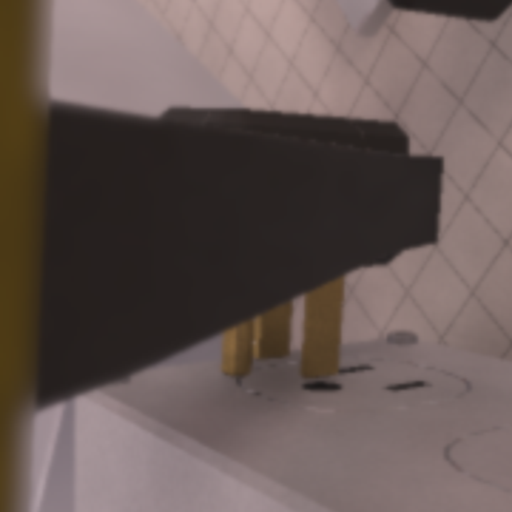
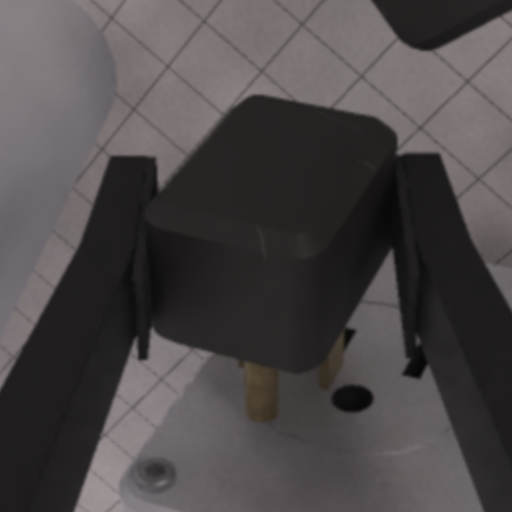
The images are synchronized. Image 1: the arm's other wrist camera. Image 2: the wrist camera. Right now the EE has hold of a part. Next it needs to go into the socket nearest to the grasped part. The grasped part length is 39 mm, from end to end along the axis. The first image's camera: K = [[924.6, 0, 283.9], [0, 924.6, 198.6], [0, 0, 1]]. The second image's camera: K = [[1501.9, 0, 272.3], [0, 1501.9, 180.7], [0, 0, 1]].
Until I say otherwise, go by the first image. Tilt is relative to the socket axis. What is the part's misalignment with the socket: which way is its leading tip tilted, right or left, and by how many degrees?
Left, 3 degrees

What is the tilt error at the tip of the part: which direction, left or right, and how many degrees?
Left, 3°

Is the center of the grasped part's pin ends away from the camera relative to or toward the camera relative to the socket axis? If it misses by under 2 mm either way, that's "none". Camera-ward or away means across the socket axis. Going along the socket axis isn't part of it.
Away

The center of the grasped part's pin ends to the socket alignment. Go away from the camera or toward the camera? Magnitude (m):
Toward, 0.0037 m

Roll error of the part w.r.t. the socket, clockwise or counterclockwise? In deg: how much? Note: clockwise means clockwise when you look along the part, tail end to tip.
Counterclockwise, 1 deg

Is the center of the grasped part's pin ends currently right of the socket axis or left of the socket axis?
Left

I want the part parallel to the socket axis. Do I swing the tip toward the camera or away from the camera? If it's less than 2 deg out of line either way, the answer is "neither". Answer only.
neither
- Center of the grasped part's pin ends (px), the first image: (268, 370)
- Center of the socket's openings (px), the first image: (353, 381)
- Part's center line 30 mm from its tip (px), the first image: (279, 176)
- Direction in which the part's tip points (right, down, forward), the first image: [-0.06, 1.00, 0.06]
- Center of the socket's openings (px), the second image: (366, 373)
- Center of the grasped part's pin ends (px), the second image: (277, 388)
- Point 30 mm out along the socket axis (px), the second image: (361, 205)
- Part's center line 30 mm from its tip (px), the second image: (276, 218)
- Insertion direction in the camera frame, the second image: [0.06, 0.83, 0.55]
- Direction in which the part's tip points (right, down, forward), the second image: [0.01, 0.84, 0.54]
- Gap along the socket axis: 0.0007 m
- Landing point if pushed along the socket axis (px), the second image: (278, 392)
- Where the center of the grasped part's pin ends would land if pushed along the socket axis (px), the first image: (268, 374)
